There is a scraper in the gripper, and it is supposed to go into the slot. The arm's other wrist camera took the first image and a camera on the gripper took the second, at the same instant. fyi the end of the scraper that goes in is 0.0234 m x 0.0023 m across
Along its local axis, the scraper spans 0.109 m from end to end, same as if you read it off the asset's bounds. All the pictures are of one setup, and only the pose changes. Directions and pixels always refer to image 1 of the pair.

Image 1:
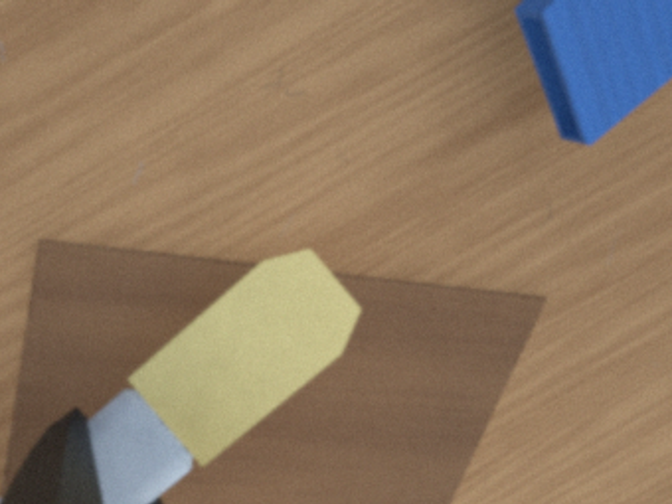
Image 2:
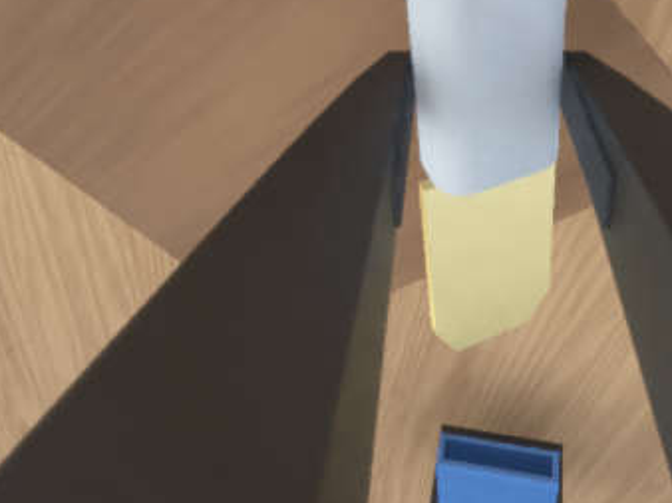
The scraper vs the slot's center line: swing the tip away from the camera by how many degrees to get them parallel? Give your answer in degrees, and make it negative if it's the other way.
4
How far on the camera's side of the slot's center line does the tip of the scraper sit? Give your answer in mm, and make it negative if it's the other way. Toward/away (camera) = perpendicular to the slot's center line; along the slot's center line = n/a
-1
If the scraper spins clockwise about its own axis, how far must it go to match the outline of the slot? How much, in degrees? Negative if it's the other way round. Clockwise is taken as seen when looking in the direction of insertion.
32
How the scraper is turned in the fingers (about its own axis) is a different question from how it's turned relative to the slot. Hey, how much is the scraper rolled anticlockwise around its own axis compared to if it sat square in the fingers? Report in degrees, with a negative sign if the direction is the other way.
24
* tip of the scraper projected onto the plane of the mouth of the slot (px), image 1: (556, 90)

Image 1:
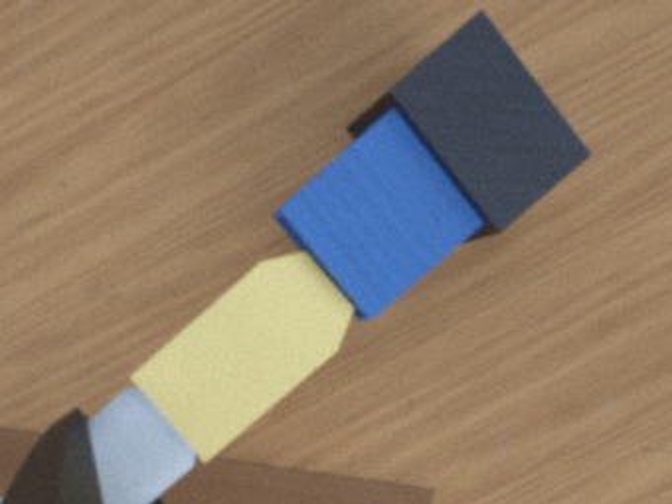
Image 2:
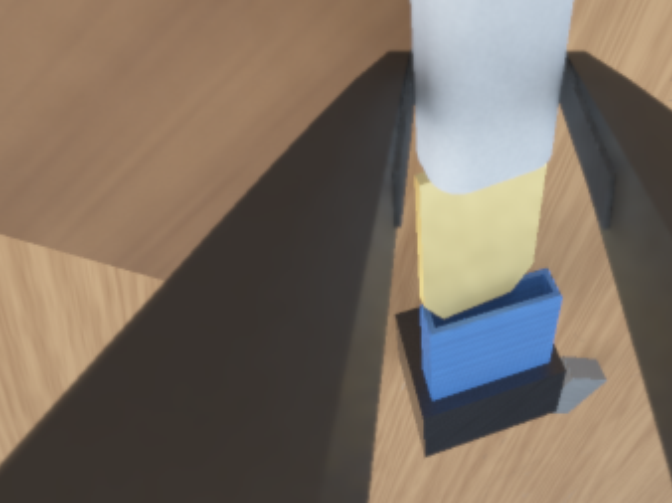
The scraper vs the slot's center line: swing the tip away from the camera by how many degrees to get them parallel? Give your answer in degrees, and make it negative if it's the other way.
1
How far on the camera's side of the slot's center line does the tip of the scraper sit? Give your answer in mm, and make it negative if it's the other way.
-1
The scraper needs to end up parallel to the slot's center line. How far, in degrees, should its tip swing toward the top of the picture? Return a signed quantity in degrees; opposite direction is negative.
0
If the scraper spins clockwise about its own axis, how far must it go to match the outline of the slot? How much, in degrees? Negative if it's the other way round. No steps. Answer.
6
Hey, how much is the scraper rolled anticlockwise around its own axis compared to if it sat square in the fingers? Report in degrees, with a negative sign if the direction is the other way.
24
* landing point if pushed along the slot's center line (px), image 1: (329, 279)

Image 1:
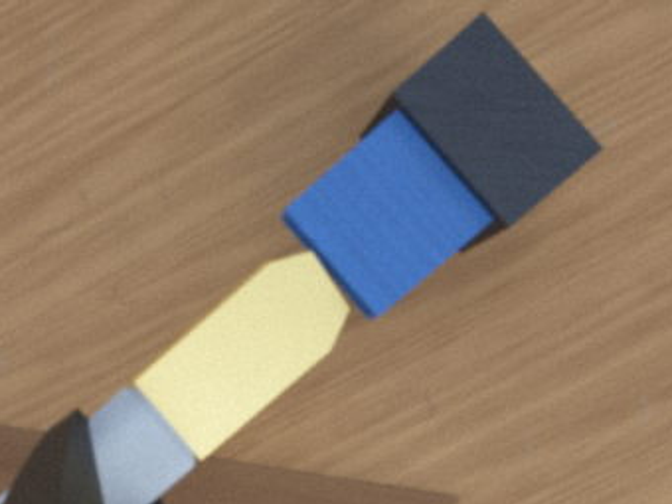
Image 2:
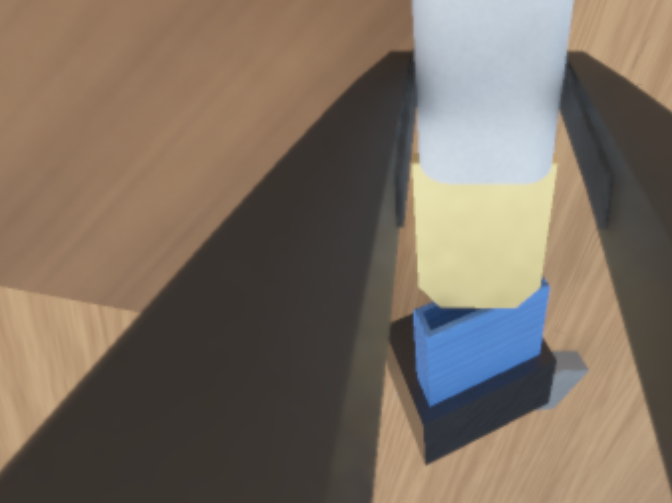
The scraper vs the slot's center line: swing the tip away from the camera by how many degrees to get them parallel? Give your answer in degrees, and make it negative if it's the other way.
0
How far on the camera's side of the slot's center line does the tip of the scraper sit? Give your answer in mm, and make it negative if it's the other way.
2
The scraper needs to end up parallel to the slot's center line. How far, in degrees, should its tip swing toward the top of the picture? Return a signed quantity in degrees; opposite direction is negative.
0
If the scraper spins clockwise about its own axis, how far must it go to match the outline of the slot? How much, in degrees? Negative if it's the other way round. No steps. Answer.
-25
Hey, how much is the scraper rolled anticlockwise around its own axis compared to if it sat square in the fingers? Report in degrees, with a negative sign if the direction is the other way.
0
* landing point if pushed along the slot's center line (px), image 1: (337, 273)

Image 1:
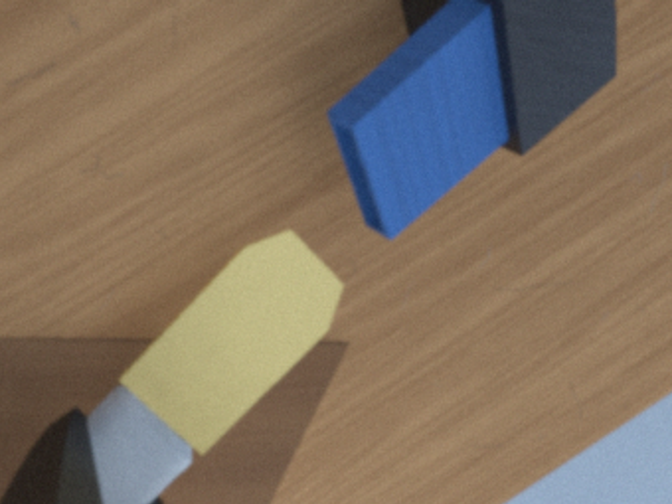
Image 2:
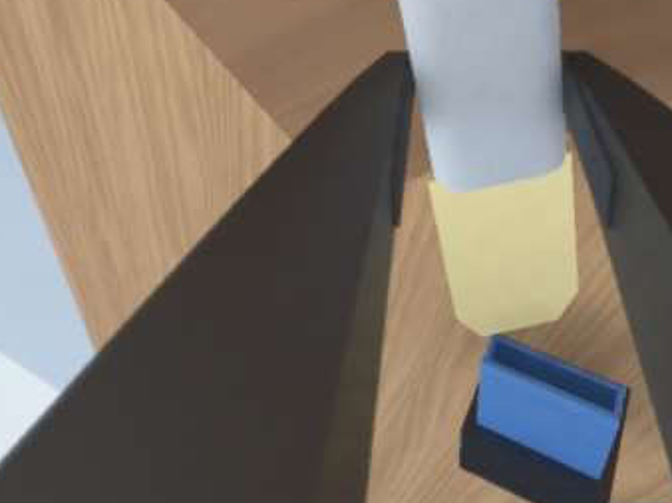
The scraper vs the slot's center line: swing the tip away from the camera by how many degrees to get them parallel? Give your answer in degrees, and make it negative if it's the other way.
8
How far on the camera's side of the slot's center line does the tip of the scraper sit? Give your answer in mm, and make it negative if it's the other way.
-6
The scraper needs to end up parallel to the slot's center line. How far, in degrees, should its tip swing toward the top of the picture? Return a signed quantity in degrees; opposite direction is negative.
-5
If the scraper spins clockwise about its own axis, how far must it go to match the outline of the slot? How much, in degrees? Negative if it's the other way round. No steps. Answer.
33
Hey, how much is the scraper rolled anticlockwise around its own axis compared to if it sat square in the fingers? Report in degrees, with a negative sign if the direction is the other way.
9
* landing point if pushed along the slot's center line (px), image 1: (369, 211)

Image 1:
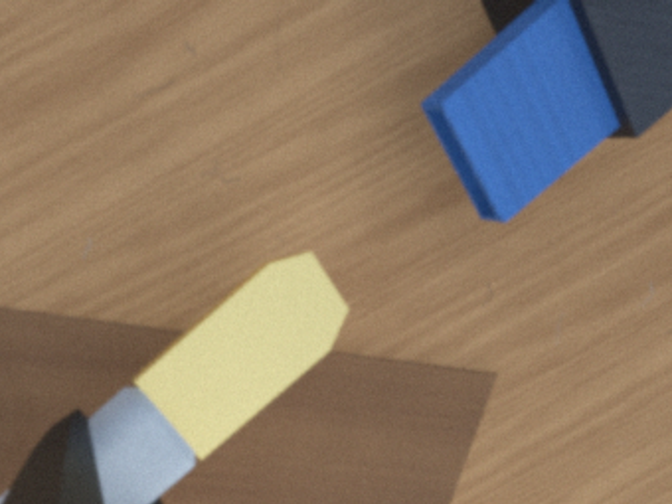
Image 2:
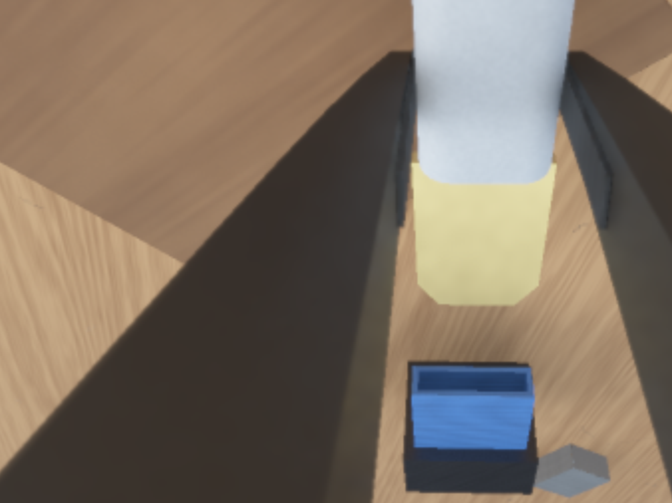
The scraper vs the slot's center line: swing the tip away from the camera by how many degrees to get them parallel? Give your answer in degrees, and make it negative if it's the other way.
0
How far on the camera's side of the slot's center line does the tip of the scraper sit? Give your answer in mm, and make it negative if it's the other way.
0
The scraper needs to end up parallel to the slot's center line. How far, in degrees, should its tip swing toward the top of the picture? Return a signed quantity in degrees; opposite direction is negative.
0
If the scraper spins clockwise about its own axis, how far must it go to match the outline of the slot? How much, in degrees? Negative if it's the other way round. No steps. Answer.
0
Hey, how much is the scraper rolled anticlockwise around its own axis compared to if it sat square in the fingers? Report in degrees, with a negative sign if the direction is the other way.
0
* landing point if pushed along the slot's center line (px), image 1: (462, 165)

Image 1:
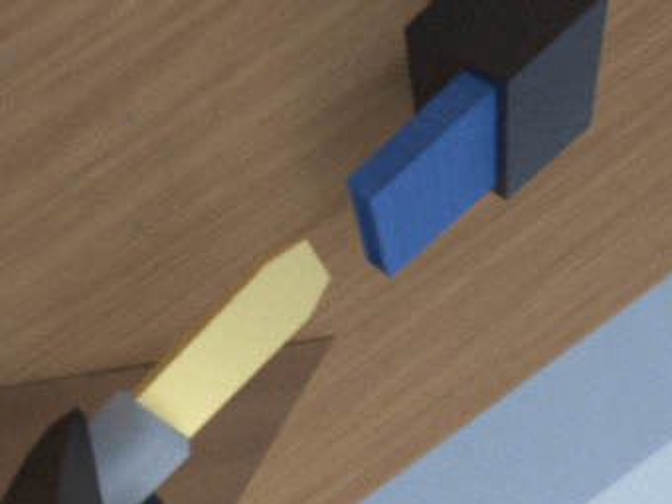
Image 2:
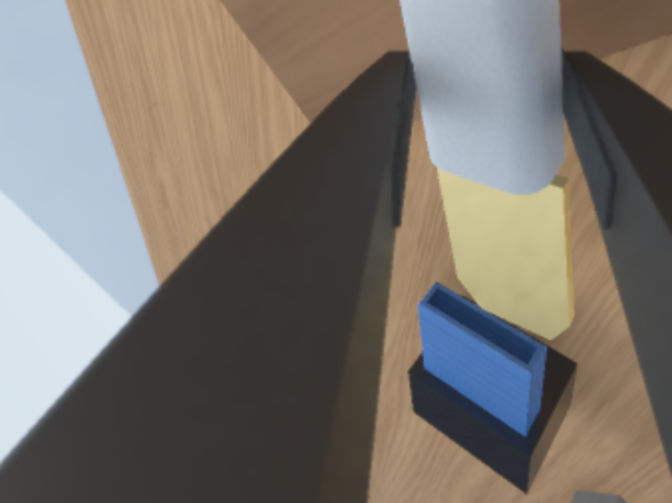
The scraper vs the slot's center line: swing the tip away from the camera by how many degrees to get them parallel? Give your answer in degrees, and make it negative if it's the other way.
5
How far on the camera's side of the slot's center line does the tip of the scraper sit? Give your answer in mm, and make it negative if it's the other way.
9
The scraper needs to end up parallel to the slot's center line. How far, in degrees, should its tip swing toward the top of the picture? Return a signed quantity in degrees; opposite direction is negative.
-4
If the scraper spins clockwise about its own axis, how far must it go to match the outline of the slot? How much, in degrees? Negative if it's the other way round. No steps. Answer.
3
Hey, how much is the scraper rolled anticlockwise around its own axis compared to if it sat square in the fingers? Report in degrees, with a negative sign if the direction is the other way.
-31
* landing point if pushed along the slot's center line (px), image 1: (369, 210)
